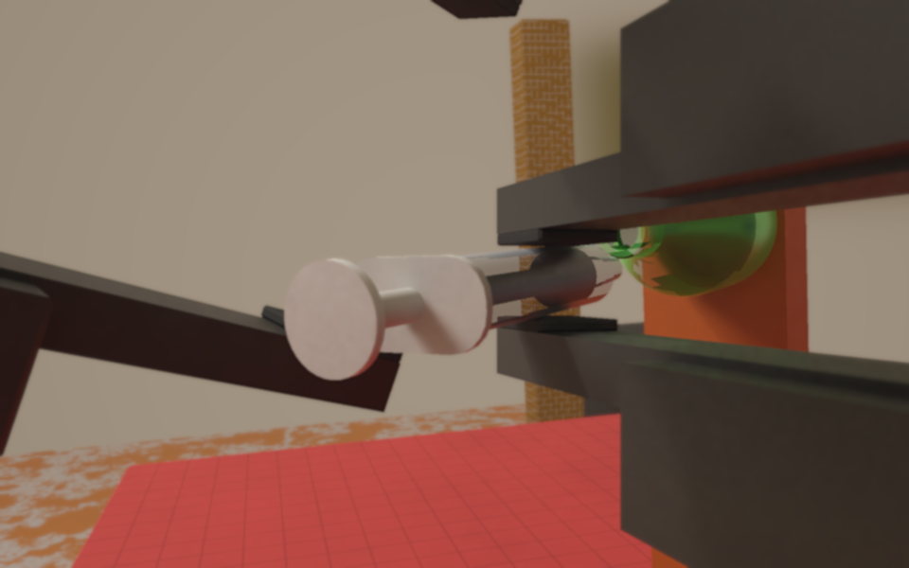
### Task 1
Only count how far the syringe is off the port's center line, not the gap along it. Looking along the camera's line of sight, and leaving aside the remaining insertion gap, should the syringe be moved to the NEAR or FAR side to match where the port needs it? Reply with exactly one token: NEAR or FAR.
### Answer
NEAR
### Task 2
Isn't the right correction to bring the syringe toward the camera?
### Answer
Yes
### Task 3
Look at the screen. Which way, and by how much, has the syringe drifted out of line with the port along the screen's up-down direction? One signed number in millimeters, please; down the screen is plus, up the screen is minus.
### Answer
+7 mm
